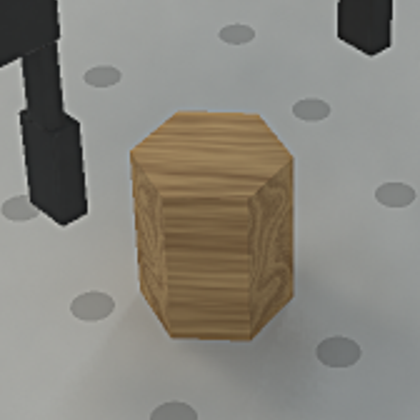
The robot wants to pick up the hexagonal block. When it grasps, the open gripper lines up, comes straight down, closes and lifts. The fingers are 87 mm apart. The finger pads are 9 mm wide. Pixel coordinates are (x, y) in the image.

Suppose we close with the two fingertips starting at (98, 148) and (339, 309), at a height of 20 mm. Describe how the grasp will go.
It's held firmly, and lifts cleanly.
